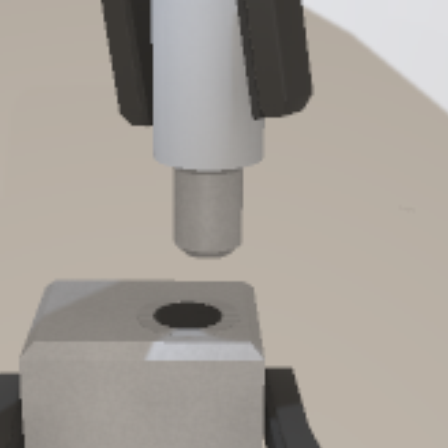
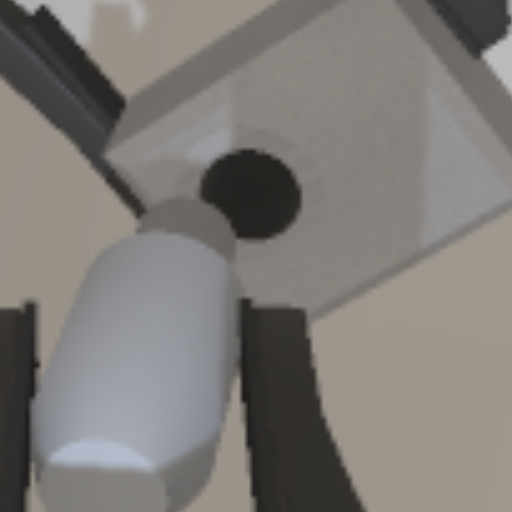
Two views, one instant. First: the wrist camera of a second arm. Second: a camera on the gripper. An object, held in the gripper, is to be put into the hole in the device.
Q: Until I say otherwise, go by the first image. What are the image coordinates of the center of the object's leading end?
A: [207, 250]
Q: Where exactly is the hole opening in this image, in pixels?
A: [188, 315]
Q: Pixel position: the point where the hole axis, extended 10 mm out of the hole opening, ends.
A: [188, 253]
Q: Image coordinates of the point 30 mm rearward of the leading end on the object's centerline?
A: [209, 40]
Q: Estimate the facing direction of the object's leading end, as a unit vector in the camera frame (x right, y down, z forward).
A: [0.01, 0.95, 0.32]
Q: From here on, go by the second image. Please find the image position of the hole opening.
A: [250, 195]
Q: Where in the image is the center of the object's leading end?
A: [188, 234]
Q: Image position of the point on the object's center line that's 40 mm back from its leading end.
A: [108, 475]
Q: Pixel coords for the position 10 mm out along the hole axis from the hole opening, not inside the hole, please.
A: [237, 241]
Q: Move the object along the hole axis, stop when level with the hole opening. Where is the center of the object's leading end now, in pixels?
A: [205, 181]
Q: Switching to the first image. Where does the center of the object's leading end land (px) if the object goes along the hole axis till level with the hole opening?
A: [207, 325]
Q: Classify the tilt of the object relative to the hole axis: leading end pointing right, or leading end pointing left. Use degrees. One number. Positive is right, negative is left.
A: 0
